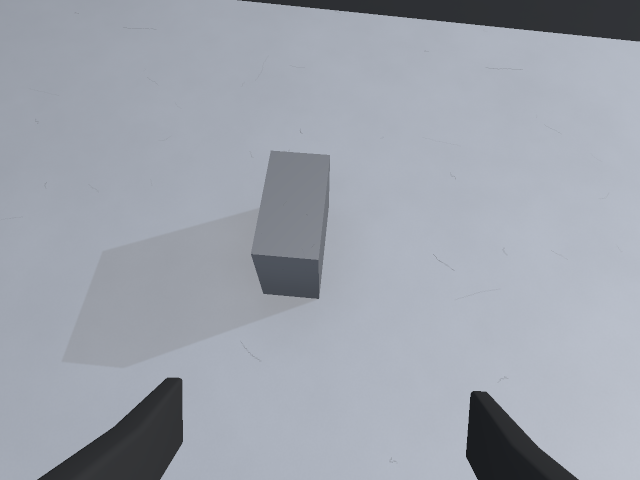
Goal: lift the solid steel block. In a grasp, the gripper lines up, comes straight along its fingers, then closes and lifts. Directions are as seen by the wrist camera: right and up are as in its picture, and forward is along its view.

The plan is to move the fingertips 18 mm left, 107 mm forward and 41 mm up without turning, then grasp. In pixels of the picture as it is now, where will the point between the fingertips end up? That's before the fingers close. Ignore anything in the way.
(283, 240)

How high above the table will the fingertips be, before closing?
24 mm

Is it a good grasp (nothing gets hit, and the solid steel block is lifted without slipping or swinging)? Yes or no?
Yes
